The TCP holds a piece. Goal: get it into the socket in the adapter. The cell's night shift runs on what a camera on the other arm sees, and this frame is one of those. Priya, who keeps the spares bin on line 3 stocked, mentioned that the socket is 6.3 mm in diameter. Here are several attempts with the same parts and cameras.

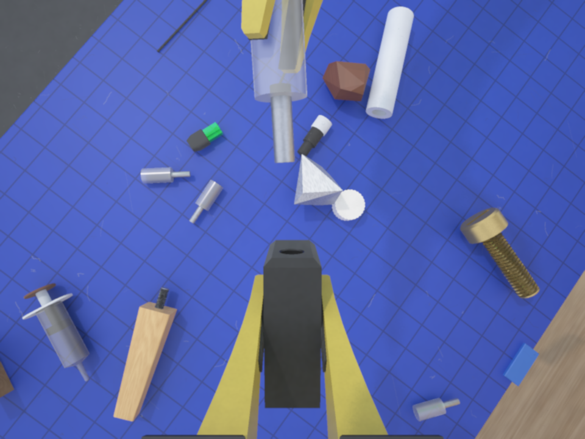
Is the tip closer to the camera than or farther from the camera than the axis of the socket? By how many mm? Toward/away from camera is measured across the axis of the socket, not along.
Farther, 1.0 mm

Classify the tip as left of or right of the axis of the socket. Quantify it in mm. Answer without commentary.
Left, 1.8 mm

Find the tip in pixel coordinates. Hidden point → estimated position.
(284, 162)

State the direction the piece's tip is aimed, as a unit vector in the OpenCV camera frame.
[0.06, 0.99, 0.14]

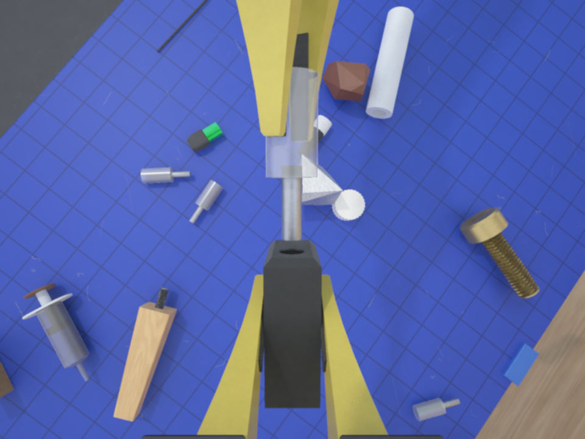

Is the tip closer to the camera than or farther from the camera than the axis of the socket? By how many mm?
0.0 mm

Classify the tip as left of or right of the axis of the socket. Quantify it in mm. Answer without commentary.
0.0 mm

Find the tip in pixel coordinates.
(291, 239)

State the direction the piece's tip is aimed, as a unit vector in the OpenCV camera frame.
[0.00, 0.99, 0.13]
